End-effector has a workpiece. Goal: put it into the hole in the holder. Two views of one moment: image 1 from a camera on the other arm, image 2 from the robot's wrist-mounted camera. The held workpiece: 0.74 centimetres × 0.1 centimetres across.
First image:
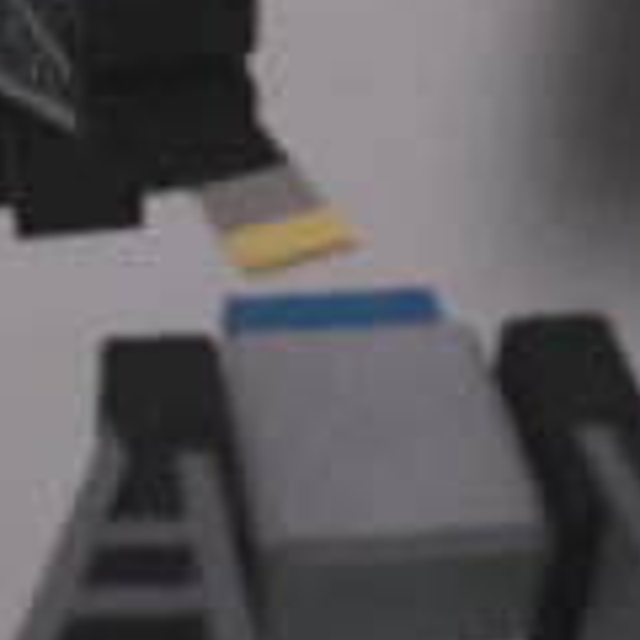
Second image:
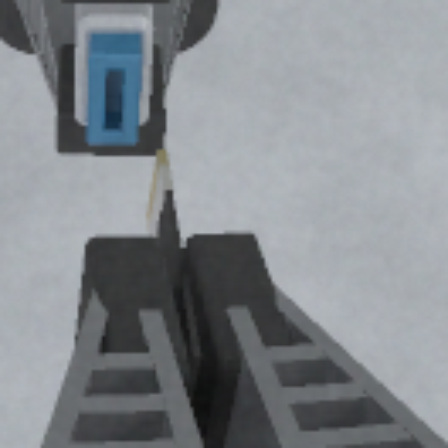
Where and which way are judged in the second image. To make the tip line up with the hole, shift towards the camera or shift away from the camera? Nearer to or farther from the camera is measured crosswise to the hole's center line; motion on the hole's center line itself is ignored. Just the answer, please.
Towards
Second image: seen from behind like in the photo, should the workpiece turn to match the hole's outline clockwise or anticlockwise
anticlockwise
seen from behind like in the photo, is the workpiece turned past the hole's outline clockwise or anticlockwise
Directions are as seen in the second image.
clockwise
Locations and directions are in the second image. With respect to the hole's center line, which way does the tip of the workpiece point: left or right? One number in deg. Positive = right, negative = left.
-2
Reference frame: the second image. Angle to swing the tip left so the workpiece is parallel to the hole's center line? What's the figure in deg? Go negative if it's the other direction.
-2
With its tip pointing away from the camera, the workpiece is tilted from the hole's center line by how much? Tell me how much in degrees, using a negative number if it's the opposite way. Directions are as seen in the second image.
14
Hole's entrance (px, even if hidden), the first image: (325, 328)
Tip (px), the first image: (300, 258)
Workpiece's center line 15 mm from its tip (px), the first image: (217, 147)
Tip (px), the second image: (156, 183)
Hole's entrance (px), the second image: (113, 101)
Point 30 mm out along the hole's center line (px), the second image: (115, 282)
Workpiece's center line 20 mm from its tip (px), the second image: (170, 272)
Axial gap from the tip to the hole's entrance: 13.5 mm
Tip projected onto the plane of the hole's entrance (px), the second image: (152, 109)
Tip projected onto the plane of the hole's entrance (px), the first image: (334, 385)
